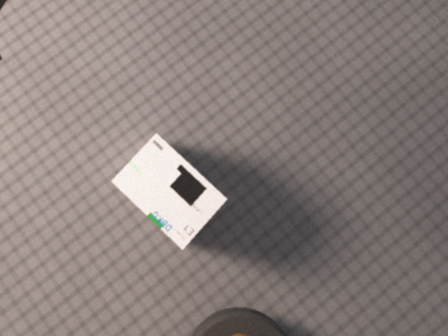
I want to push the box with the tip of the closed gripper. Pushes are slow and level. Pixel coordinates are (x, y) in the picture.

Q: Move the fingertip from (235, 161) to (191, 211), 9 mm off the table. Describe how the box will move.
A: It slides, and turns clockwise by about 30° (seen from above).
